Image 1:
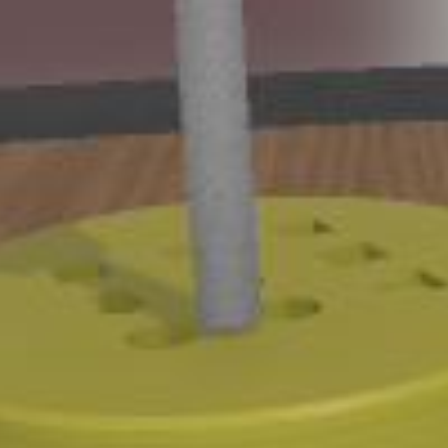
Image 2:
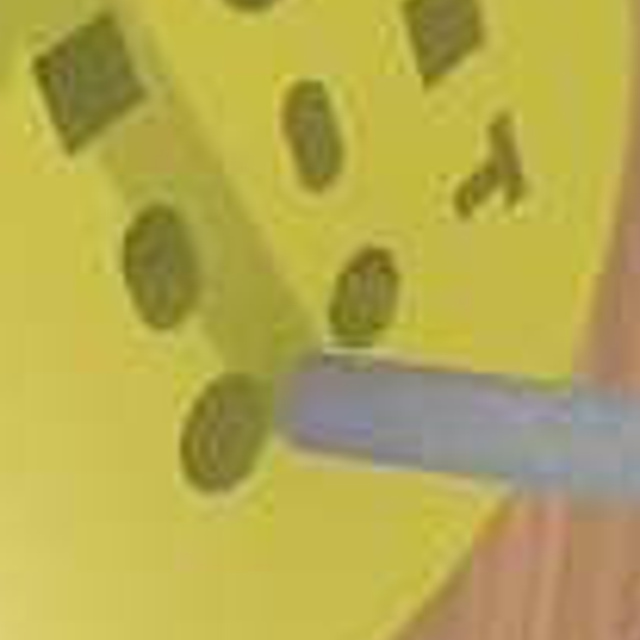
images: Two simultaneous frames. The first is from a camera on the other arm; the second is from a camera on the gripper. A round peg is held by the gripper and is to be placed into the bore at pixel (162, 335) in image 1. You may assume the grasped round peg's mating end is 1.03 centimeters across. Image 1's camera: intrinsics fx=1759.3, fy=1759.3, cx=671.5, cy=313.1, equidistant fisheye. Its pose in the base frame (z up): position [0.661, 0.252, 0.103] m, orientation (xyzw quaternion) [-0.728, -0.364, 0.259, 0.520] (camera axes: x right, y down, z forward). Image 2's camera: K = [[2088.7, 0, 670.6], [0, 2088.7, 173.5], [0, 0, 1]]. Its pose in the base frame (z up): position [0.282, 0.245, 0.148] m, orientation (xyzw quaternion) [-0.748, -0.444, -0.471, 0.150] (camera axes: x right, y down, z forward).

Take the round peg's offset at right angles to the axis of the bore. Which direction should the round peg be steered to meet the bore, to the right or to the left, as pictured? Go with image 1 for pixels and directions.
It should be steered to the left.

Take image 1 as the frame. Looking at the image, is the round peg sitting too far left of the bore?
No

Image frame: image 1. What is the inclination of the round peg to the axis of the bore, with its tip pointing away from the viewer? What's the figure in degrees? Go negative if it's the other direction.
-8.7

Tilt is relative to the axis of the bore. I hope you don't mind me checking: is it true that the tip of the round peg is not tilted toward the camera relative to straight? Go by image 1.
No
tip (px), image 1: [229, 321]
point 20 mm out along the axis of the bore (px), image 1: [150, 212]
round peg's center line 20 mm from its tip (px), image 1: [220, 194]
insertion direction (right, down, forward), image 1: [0.00, 0.95, 0.33]
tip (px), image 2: [313, 402]
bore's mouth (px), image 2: [225, 433]
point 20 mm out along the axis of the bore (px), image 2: [383, 489]
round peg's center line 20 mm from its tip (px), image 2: [467, 424]
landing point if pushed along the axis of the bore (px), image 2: [302, 398]
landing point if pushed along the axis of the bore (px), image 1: [230, 329]

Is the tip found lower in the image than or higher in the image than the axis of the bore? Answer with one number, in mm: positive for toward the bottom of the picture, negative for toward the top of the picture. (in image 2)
-5.7

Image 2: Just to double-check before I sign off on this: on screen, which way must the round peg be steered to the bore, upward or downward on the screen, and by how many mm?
Downward, 5.7 mm
